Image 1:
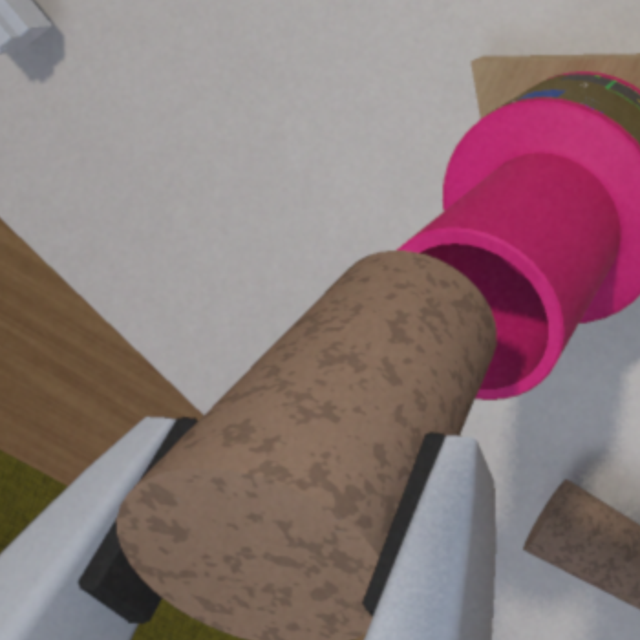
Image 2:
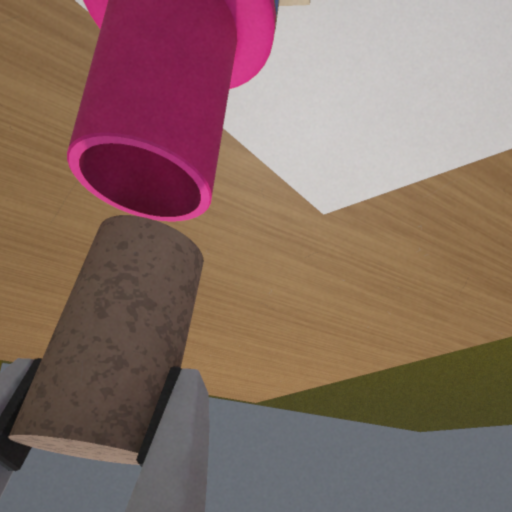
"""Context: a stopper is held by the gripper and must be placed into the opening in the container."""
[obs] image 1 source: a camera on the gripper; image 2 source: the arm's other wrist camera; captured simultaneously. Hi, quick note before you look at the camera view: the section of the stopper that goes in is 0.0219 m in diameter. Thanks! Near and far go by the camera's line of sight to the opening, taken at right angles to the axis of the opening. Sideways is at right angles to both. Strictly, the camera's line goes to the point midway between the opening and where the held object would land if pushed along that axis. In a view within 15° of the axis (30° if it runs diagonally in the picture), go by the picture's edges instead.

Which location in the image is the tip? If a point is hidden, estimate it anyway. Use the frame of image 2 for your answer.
(153, 248)
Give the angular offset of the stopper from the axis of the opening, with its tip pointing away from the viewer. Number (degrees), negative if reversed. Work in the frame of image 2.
5
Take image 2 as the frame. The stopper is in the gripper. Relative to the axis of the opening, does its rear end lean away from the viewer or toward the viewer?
Toward
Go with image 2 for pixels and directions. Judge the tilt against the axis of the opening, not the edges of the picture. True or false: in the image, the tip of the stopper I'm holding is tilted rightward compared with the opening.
True
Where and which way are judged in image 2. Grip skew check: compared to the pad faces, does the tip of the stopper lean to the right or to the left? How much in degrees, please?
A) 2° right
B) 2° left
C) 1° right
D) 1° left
A
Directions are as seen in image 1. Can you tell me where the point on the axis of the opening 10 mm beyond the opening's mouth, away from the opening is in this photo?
(444, 351)
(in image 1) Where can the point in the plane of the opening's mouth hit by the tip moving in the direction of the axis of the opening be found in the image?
(450, 288)
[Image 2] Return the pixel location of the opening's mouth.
(142, 184)
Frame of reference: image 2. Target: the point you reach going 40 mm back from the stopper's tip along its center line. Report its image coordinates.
(92, 441)
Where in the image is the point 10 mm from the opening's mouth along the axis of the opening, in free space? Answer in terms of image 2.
(133, 228)
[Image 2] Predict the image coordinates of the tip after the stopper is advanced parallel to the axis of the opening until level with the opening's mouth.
(162, 199)
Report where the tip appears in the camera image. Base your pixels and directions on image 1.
(417, 322)
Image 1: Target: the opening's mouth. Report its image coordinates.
(470, 320)
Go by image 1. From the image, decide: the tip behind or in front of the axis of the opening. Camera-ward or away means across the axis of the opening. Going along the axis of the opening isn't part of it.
In front
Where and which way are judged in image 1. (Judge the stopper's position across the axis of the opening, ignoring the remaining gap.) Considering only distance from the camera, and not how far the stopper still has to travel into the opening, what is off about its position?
It is too close to the camera
